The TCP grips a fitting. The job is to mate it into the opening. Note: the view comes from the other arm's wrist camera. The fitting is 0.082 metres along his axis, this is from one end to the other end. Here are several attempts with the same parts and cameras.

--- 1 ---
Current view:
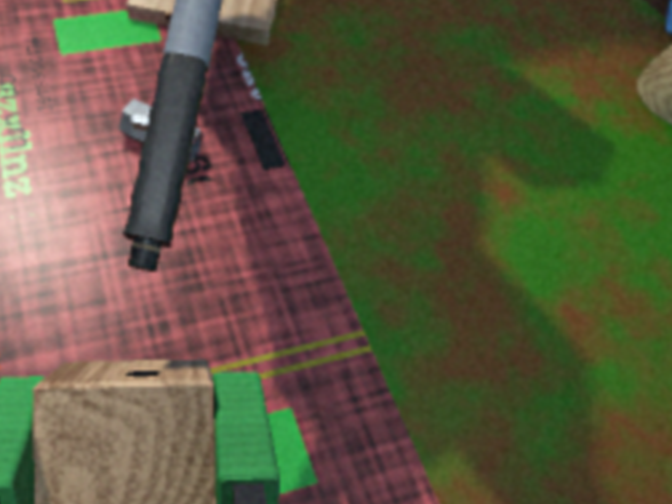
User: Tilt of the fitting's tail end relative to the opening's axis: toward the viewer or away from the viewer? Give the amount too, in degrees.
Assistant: away, 5.1°
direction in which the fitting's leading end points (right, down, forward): [-0.20, 0.97, -0.10]

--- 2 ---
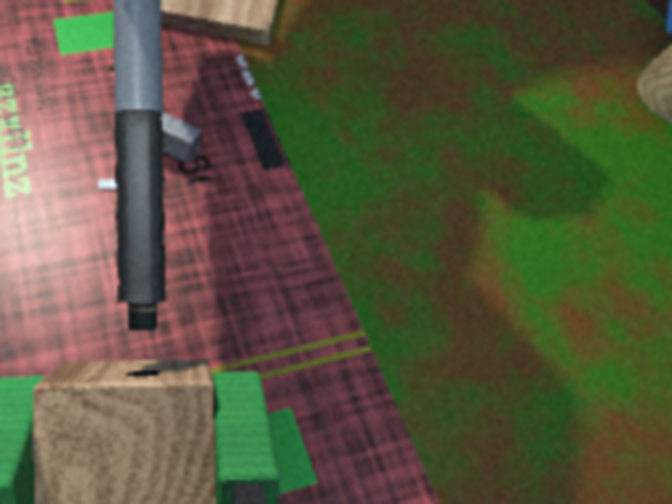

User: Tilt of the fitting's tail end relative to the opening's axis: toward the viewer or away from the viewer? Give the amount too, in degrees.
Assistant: 0.0°
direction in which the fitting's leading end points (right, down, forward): [0.02, 1.00, 0.01]

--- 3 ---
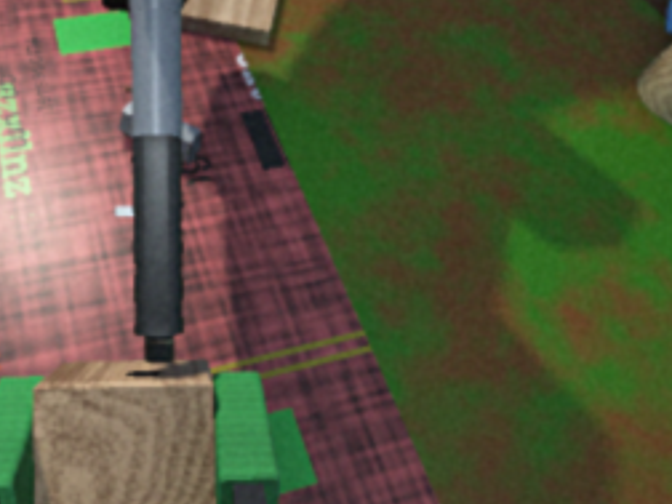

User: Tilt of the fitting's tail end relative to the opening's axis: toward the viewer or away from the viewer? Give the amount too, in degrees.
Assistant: toward, 1.8°
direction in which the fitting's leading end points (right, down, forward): [0.01, 1.00, 0.04]

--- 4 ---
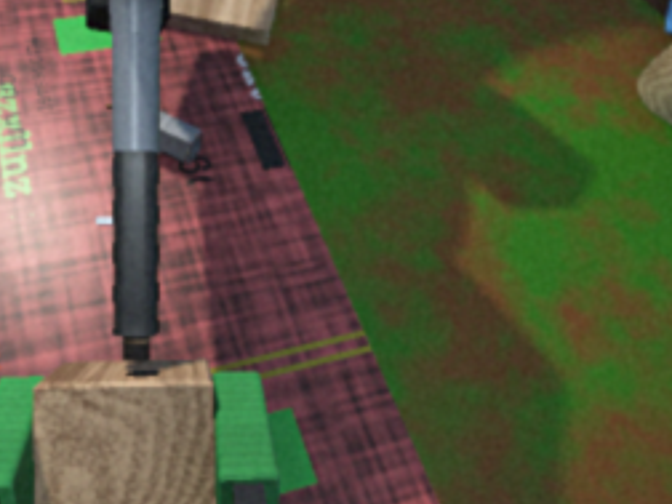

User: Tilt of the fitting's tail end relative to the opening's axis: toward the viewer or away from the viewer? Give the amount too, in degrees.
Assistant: toward, 2.5°
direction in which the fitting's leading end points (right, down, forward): [0.00, 1.00, 0.05]

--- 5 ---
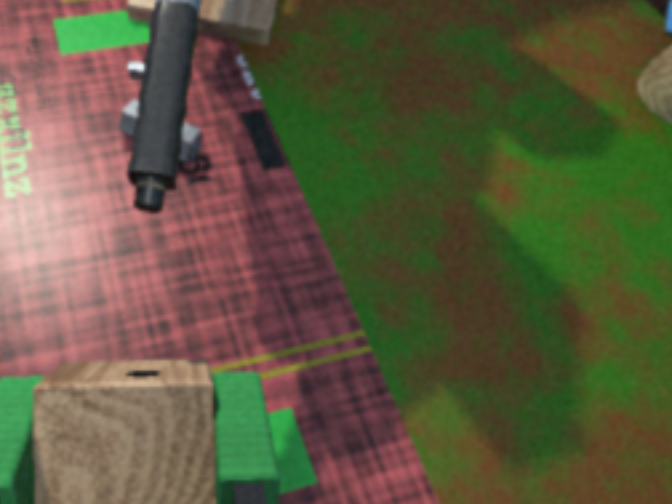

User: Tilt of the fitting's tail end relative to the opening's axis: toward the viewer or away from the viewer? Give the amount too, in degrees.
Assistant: away, 10.3°
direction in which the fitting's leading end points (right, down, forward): [-0.12, 0.97, -0.19]

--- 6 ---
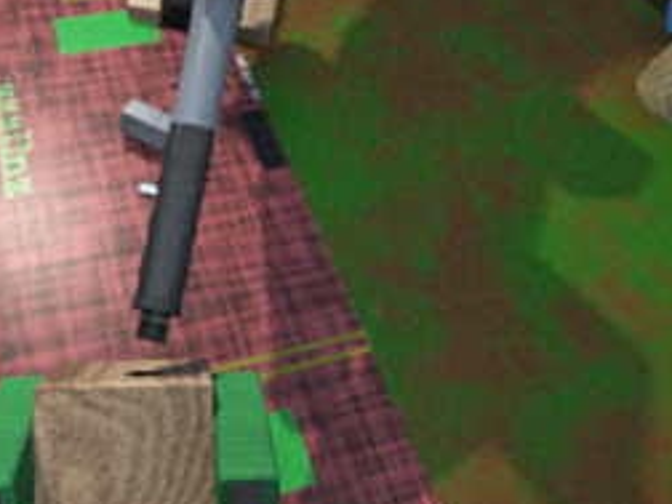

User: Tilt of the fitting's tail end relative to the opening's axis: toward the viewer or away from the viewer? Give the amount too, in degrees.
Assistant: away, 8.8°
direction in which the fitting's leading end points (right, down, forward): [-0.18, 0.97, -0.16]

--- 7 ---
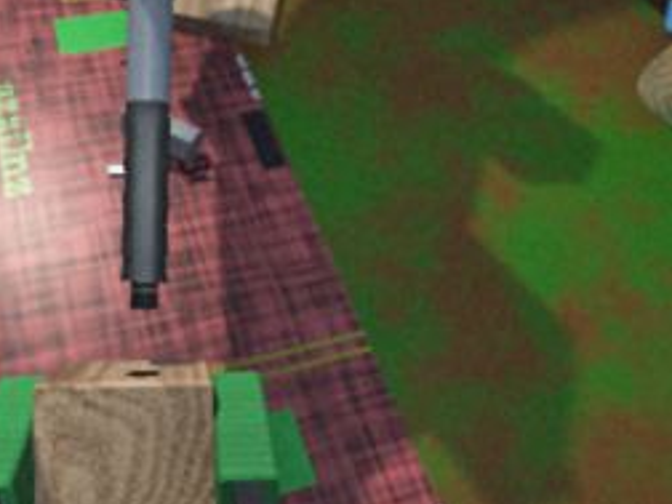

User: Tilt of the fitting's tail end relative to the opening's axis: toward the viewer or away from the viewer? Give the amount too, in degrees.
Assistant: away, 1.8°
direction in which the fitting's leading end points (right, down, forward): [-0.02, 1.00, -0.03]

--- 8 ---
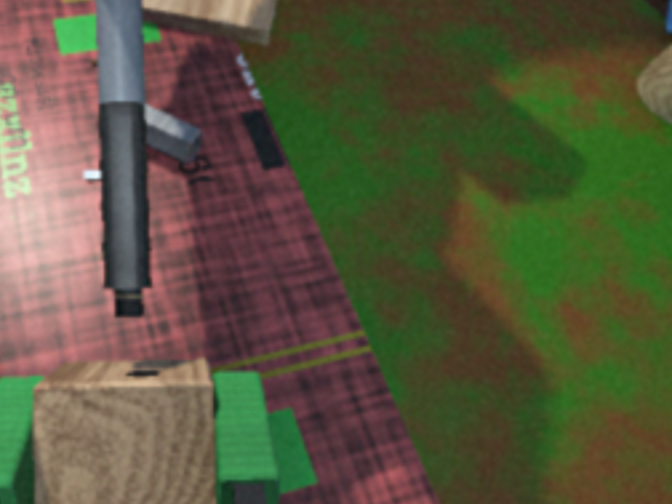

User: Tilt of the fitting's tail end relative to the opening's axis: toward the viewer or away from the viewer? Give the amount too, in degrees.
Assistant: away, 1.5°
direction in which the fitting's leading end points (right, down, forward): [0.04, 1.00, -0.02]
